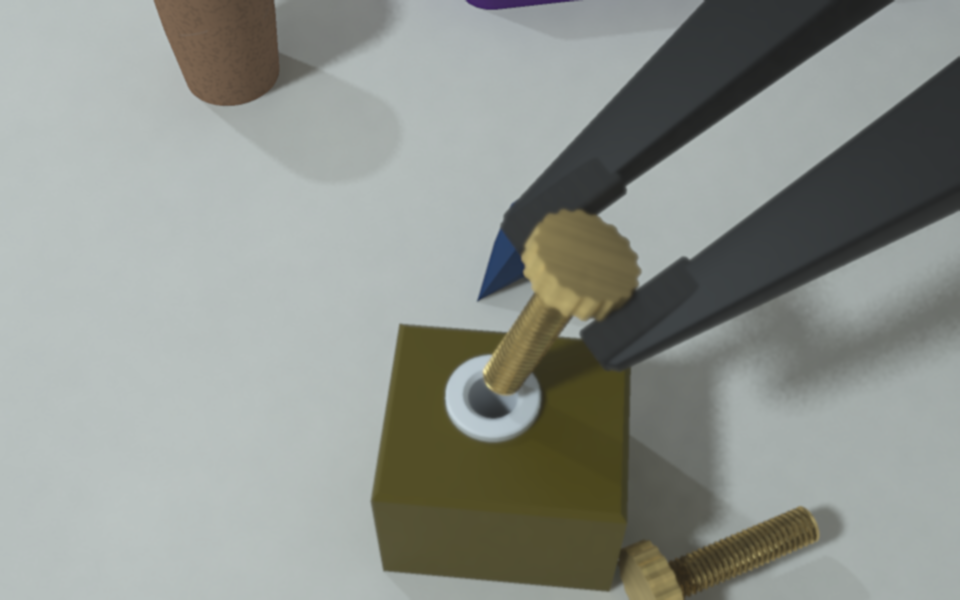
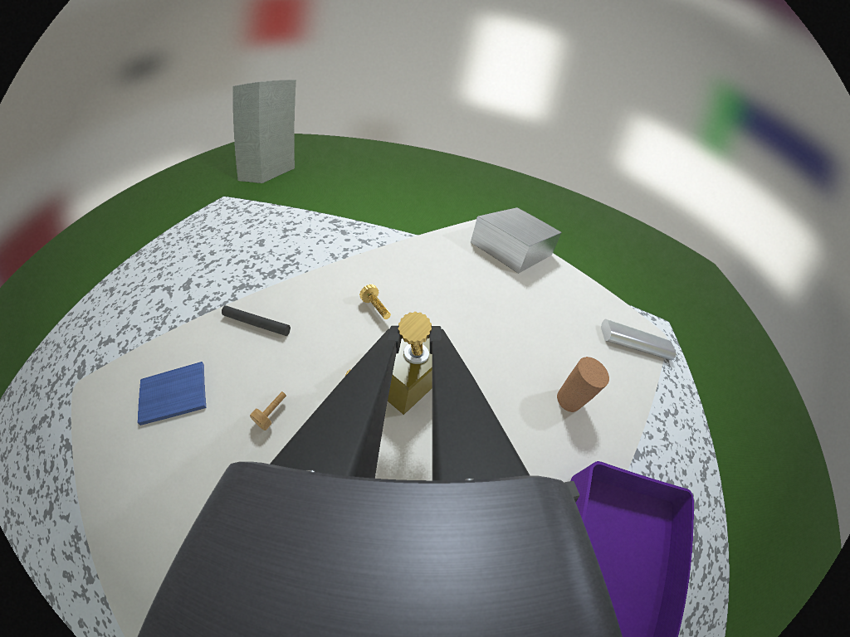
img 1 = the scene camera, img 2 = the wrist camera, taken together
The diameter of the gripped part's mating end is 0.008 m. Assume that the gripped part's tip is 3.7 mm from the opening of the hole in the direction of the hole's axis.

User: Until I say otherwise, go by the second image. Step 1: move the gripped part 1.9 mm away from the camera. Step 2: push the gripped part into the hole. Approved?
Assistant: Not yet. Swing the gripped part's top 6° right and 20° away from the camera, pivoting on its lower end. Then make that move, and slide it straight in.
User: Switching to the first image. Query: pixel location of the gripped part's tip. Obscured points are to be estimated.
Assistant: (501, 378)
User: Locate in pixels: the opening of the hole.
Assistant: (493, 394)
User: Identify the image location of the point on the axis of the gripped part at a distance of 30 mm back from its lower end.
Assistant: (566, 285)
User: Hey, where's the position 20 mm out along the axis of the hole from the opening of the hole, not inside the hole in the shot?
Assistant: (494, 336)
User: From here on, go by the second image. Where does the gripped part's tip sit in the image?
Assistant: (417, 350)
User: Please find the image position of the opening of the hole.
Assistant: (416, 352)
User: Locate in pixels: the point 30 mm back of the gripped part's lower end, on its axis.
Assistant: (415, 332)
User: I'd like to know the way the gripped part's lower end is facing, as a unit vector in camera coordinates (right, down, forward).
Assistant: [0.01, 0.47, 0.88]
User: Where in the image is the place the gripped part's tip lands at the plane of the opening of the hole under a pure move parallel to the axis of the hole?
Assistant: (416, 354)
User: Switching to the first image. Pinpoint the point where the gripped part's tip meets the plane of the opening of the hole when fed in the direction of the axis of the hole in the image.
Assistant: (501, 388)
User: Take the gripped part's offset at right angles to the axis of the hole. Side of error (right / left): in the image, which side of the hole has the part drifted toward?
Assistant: Right
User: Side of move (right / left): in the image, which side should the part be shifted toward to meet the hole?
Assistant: Left
